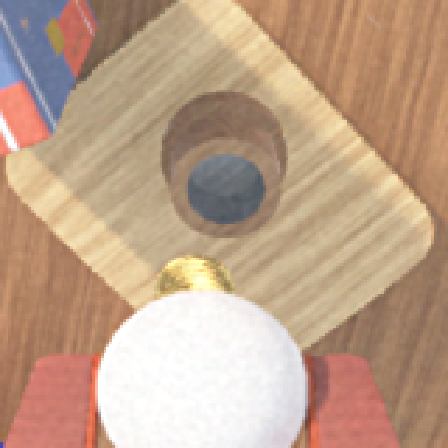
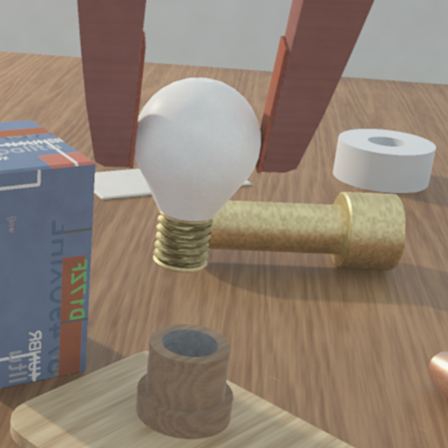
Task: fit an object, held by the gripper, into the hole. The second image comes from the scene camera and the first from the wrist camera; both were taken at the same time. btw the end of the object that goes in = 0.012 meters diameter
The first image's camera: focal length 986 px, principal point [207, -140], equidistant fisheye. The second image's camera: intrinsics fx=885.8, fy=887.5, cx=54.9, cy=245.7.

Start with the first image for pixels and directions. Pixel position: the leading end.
[194, 287]
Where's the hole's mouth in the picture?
[226, 189]
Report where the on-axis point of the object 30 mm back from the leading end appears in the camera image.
[203, 404]
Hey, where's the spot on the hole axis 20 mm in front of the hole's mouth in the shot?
[228, 243]
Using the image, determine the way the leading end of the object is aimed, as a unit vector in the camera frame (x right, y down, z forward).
[-0.05, -0.08, 1.00]
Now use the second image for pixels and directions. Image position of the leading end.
[179, 262]
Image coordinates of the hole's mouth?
[189, 342]
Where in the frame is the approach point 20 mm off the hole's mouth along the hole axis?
[197, 264]
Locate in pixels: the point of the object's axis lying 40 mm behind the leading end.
[205, 79]
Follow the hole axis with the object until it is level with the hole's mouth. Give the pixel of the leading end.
[171, 354]
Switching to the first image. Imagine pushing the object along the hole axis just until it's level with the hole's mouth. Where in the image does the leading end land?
[195, 220]
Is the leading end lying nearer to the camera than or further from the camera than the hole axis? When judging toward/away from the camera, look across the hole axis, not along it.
Further
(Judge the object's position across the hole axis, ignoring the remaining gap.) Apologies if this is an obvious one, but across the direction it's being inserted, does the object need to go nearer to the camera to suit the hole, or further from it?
nearer
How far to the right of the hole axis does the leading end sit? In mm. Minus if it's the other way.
-5.1
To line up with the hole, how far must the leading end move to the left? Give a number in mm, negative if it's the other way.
-5.1
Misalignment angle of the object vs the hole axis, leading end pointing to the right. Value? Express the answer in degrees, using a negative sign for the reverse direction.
-3
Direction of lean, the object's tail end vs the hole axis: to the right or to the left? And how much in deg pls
Right, 3 degrees
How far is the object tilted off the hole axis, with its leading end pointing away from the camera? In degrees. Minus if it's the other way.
0
